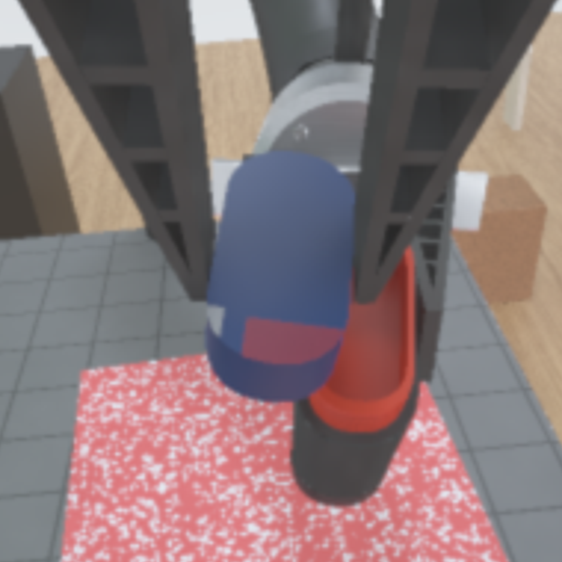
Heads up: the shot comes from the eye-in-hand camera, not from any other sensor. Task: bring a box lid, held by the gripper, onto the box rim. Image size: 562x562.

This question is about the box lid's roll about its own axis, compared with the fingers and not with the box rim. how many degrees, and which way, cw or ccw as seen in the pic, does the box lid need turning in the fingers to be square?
5° ccw
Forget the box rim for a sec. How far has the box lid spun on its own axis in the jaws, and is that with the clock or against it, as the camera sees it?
5 degrees with the clock
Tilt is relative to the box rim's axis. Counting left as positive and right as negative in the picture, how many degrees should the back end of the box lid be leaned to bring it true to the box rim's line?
5°
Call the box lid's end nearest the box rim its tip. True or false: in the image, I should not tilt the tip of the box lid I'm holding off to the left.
True
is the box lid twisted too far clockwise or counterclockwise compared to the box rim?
clockwise
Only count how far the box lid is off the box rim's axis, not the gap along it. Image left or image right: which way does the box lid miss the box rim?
Image left
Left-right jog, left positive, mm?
-17.3 mm
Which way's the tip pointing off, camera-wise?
Toward the camera.
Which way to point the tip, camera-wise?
Away from the camera.
